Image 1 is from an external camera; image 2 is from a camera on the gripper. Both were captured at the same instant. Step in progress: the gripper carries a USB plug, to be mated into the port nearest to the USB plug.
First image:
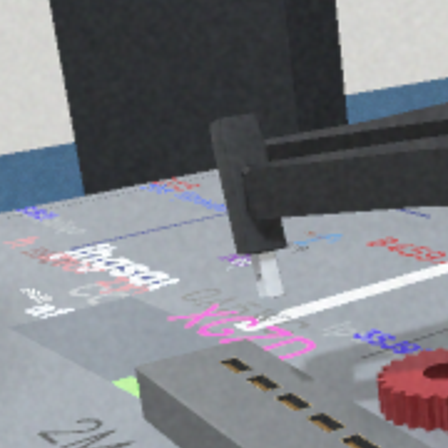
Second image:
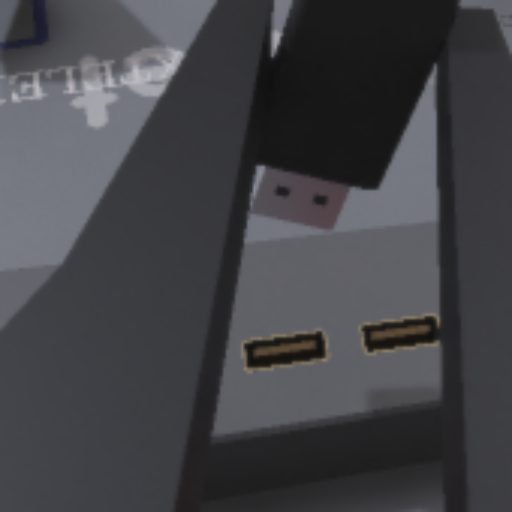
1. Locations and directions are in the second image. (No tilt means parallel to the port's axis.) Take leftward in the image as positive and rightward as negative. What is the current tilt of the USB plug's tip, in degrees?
14°
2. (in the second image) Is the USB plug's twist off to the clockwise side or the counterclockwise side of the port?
clockwise
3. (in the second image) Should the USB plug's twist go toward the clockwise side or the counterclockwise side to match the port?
counterclockwise
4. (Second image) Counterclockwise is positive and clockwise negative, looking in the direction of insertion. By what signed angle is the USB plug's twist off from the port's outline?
-12°
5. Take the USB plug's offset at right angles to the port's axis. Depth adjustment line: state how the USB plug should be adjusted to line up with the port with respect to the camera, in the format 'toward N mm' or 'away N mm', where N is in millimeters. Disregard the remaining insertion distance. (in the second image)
toward 2 mm
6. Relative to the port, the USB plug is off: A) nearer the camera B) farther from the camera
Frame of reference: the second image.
B
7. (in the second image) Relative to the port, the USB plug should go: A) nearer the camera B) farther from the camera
A
